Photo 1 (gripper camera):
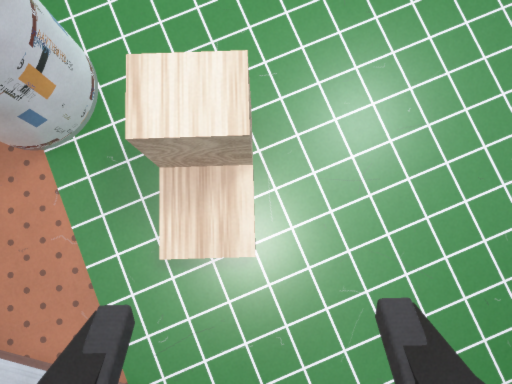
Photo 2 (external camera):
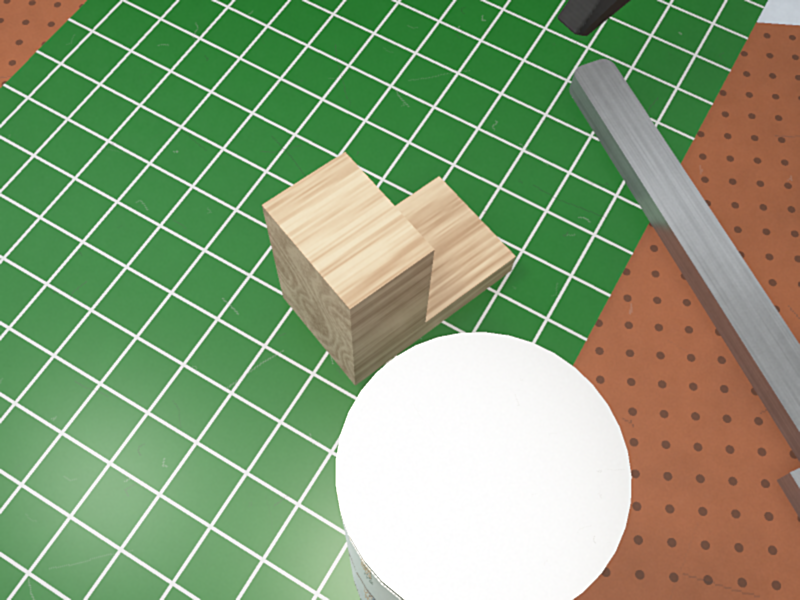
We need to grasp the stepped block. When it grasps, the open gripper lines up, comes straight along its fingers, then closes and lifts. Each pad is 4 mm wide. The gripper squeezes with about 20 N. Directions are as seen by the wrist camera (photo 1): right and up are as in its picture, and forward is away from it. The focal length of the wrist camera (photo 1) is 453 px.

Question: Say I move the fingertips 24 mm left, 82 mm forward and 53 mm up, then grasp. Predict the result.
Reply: It's held firmly, and lifts cleanly.

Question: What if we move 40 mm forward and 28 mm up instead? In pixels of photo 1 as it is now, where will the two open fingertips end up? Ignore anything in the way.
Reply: (165, 200) and (344, 195)

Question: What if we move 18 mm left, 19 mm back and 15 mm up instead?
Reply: (22, 267) and (312, 260)

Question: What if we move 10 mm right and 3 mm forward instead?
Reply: (175, 310) and (411, 304)

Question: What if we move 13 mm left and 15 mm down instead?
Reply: (81, 375) and (323, 369)

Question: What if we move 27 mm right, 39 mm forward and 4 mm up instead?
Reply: (243, 271) and (423, 267)

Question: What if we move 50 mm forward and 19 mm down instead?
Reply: (170, 328) and (339, 324)

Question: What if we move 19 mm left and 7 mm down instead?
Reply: (57, 342) and (298, 336)

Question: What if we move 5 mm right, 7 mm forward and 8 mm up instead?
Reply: (157, 277) and (386, 271)
